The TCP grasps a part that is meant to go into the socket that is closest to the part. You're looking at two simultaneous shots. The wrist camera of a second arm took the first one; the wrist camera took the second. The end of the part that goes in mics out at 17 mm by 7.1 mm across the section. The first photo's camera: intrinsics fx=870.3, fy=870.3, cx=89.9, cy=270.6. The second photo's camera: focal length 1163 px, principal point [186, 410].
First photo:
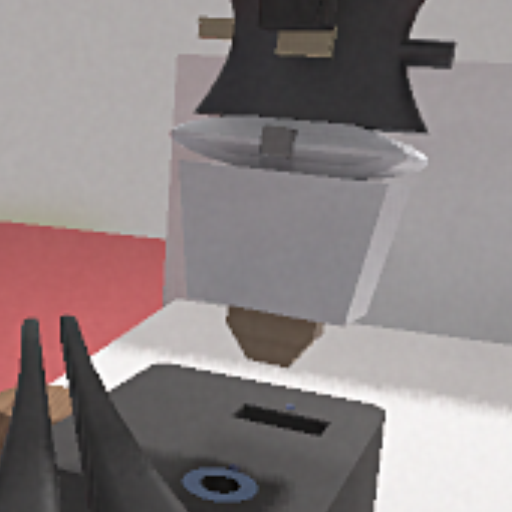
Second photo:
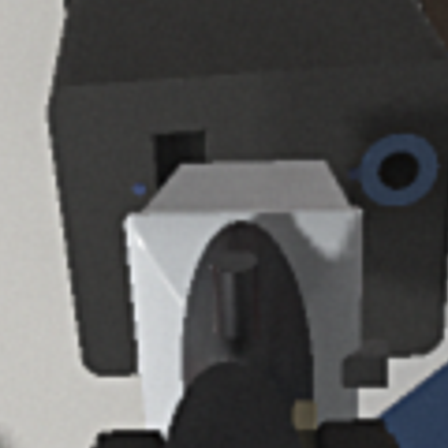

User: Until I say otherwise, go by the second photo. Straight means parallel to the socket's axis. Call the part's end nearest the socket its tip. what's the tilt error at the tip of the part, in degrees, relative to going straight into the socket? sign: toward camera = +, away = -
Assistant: -2.0°
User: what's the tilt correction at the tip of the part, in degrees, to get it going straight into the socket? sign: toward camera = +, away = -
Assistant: +2.0°
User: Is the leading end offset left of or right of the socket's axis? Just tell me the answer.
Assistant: right
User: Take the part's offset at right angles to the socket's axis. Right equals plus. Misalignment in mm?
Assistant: 11.2 mm
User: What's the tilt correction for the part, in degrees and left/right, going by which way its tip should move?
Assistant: 5.6° left
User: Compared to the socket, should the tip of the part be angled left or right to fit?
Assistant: Left.
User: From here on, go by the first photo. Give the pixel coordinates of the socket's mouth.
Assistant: [280, 419]
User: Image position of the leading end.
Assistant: [269, 362]
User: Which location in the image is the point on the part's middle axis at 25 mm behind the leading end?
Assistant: [288, 233]
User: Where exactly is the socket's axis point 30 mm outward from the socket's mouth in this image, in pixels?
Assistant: [293, 277]
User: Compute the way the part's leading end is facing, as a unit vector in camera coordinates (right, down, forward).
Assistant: [-0.11, 0.98, 0.14]
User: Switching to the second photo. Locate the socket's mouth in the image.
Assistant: [183, 185]
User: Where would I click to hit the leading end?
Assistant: [257, 223]
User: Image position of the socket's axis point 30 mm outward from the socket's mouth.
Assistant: [187, 274]
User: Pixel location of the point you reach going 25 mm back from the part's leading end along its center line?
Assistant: [252, 302]
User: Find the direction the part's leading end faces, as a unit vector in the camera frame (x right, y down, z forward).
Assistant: [0.08, -0.56, 0.82]
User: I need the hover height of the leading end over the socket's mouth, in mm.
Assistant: 15.3
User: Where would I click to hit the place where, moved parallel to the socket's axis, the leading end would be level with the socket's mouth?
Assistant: [251, 181]
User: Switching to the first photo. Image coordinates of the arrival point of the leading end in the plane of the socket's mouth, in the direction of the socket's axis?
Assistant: [262, 437]
